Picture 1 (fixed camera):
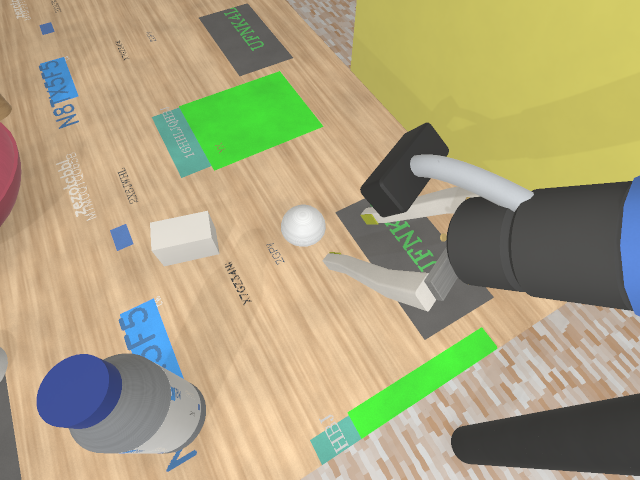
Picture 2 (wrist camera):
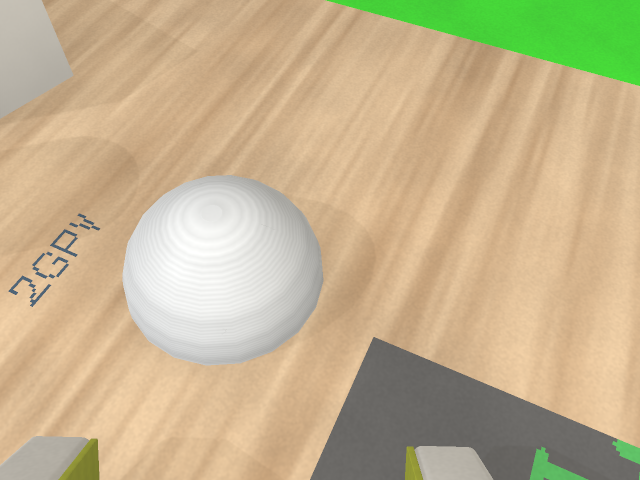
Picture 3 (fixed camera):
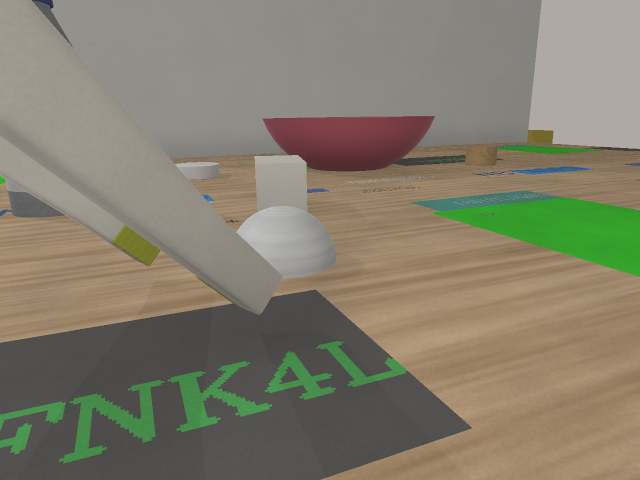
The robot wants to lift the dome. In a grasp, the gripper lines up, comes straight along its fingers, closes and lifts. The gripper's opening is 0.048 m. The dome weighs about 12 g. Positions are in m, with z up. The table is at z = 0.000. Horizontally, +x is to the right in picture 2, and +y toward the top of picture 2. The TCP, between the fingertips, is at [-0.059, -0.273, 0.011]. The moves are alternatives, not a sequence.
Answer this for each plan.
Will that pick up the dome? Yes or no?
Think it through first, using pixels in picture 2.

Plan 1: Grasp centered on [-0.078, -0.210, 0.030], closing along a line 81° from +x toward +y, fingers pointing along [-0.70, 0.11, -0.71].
Open fingertips: [125, 203] and [202, 36]
Their height above the table: 0.030 m
Way in: clear.
Between the pads: nothing. They close 0.006 m to the side of it.
Answer: No

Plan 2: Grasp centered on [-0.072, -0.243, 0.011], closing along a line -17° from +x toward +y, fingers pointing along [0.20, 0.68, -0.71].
Open fingertips: [77, 276] and [312, 342]
Their height above the table: 0.011 m
Way in: clear.
The fingers overlap it by 0.003 m from their tips.
They meet a corner or a slope.
That's too steep for friction to hold.
Answer: No
